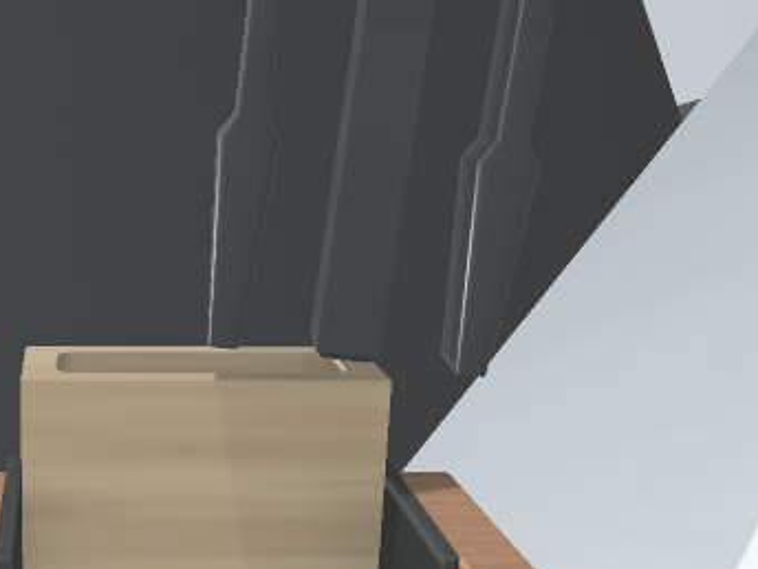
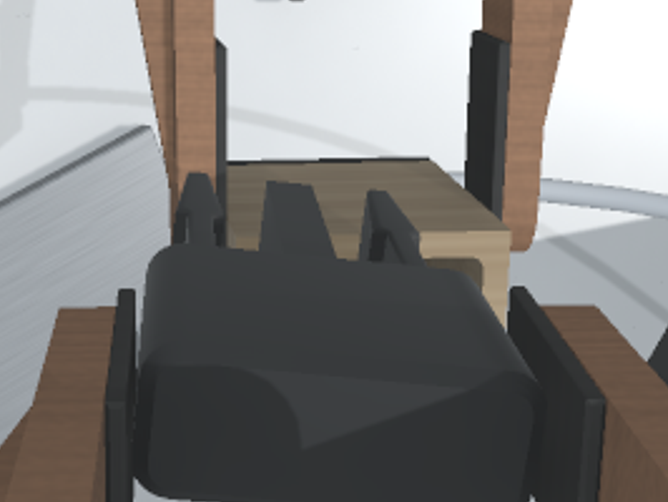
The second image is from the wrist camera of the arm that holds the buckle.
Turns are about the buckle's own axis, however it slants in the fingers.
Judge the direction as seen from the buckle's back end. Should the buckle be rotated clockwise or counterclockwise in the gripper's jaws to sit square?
Counterclockwise

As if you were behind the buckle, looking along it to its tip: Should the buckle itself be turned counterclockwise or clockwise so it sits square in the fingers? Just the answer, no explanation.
Counterclockwise

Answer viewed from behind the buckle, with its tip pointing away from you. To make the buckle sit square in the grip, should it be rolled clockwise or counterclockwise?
Counterclockwise

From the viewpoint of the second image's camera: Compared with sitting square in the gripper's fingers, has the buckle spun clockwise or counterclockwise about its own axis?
Clockwise
